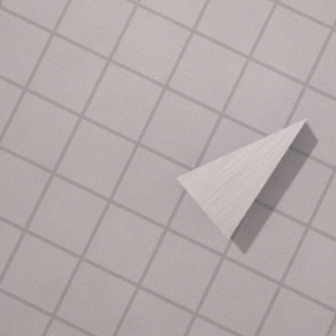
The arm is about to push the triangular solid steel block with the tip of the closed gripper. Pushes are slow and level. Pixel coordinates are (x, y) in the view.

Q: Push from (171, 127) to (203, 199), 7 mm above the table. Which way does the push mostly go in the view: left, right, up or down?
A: down

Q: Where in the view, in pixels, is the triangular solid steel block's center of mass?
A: (238, 176)

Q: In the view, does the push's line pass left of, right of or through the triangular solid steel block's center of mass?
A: Left of it

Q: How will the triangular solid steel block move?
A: It slides, and turns counterclockwise by about 35° (seen from above).
